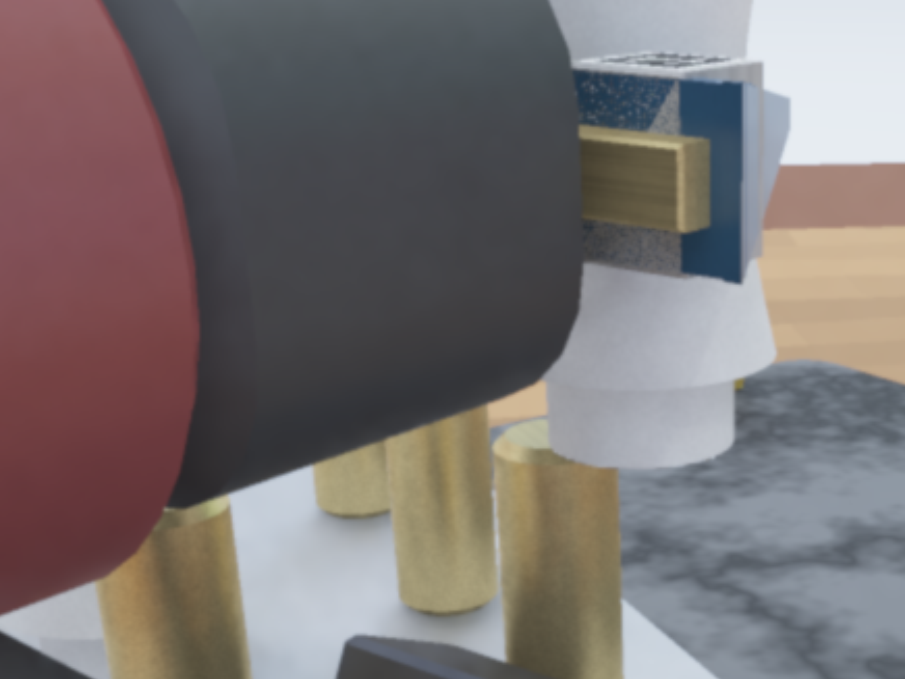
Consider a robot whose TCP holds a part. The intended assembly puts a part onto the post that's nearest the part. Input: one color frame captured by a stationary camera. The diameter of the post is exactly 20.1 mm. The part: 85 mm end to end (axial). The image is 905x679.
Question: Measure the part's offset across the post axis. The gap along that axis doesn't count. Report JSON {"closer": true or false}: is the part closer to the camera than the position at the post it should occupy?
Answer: {"closer": true}
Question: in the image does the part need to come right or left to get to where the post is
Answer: left
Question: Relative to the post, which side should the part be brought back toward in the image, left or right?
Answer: Left
